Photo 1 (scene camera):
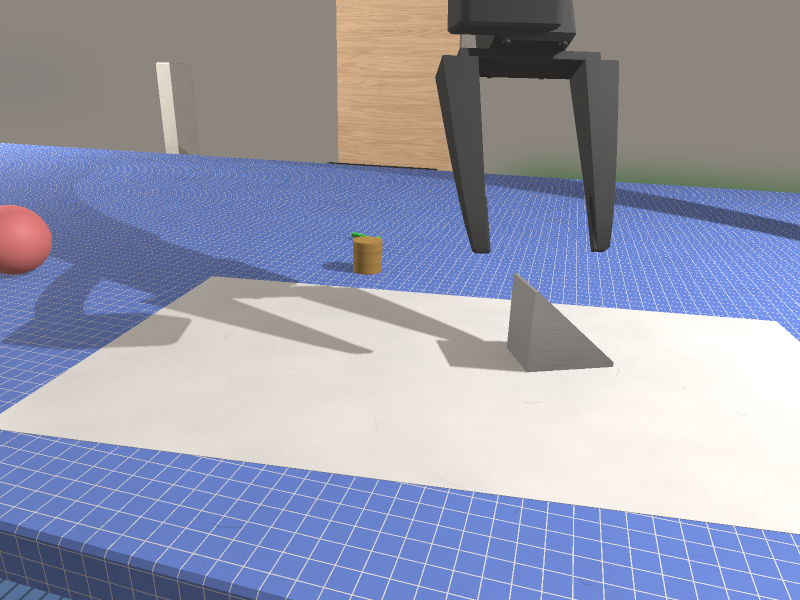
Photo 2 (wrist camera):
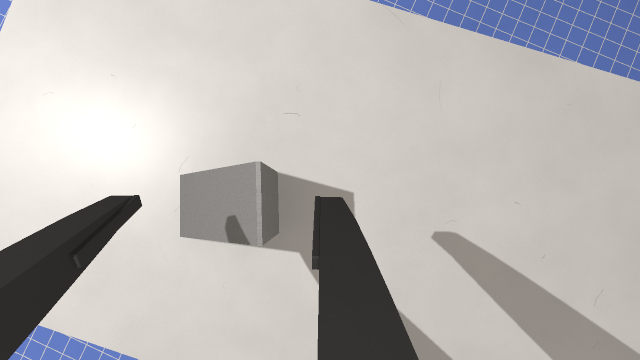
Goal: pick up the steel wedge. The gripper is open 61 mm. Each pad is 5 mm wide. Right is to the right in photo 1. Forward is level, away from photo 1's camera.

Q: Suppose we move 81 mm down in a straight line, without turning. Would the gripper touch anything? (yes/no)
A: yes
